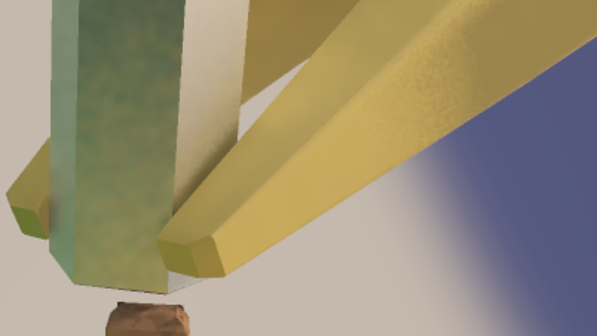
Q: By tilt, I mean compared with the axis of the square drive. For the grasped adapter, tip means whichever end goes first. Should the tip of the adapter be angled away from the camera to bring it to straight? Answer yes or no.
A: no

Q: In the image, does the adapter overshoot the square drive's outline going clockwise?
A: No.

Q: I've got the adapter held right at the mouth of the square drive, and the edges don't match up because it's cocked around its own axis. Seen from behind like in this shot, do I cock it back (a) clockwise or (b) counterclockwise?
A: a

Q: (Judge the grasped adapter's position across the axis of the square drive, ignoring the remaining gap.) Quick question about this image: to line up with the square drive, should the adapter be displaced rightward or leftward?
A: It should be displaced rightward.

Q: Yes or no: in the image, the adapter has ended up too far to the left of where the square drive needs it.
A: Yes

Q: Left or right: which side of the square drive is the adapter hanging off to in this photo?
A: left

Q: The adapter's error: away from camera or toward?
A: Away from the camera.

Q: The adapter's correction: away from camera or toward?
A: Toward the camera.

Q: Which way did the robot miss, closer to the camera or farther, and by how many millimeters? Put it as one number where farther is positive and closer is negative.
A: +3.9 mm
